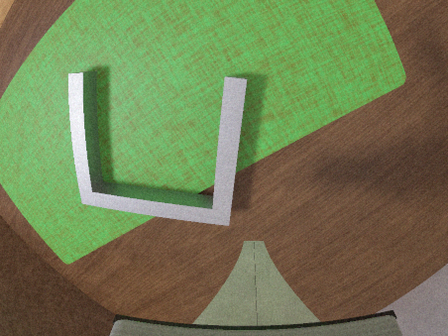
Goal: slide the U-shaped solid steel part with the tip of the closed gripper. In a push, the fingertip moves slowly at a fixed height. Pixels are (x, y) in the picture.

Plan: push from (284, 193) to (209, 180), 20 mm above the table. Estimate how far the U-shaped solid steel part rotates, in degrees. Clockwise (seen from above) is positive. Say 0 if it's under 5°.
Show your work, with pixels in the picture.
In the picture, it goes mostly left.
The center of mass is at (150, 165). Projected to the push's height, it's at (147, 168).
The push's line passes through the center of mass.
Pushing left, through the center of mass, slides it with almost no turn.
Answer: 0
